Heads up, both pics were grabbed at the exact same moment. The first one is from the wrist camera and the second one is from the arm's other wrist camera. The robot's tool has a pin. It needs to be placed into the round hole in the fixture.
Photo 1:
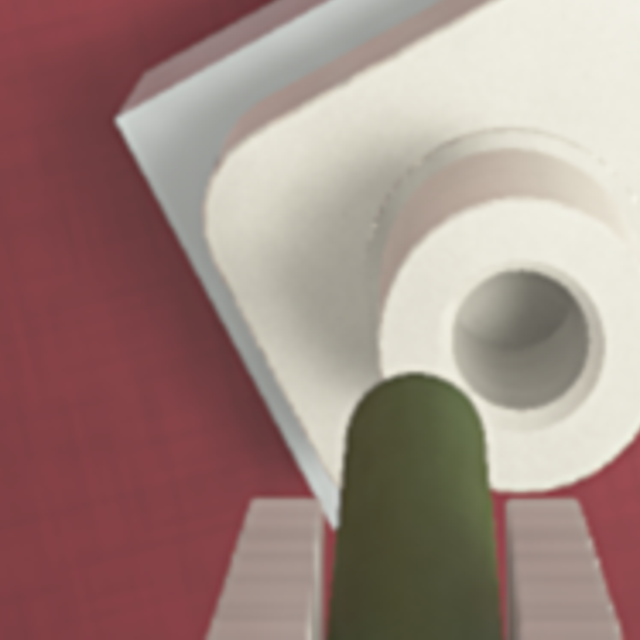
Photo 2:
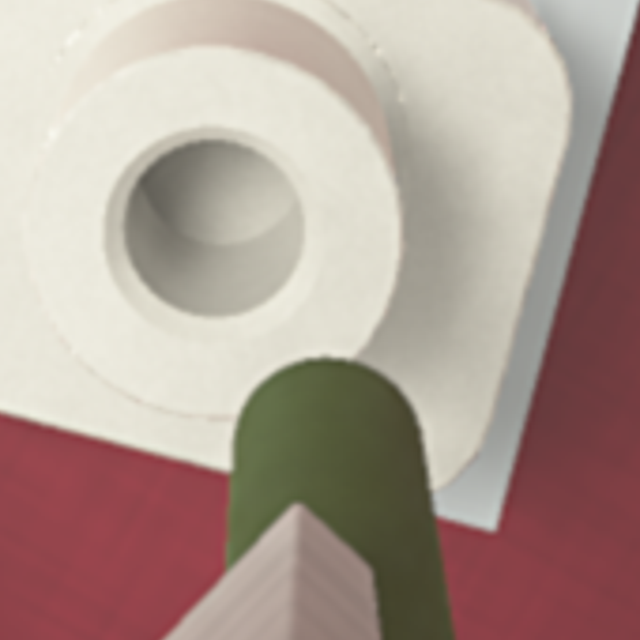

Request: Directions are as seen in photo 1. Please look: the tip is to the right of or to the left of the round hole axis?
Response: Left

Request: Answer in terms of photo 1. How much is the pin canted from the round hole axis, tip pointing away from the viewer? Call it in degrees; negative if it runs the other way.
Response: 0.0

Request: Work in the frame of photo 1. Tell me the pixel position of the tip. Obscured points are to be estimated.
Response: (415, 436)

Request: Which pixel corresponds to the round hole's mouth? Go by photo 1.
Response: (521, 345)

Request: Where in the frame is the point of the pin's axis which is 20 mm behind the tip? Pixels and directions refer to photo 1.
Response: (415, 543)

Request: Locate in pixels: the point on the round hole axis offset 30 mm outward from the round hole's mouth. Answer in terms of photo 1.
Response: (541, 478)

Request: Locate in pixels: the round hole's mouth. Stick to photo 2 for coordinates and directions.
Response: (213, 235)

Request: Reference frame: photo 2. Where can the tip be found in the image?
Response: (327, 439)

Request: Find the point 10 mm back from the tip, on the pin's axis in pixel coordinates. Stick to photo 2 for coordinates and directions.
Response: (331, 510)

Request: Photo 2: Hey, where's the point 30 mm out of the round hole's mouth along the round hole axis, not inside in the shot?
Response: (197, 402)

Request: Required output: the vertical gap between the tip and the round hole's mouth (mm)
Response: 20

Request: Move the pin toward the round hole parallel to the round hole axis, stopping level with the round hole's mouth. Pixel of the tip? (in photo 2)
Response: (321, 323)

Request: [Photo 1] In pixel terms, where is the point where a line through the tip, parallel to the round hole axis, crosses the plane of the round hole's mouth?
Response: (415, 352)

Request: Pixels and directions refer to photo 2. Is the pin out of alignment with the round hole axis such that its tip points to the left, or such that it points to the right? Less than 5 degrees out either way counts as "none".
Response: none
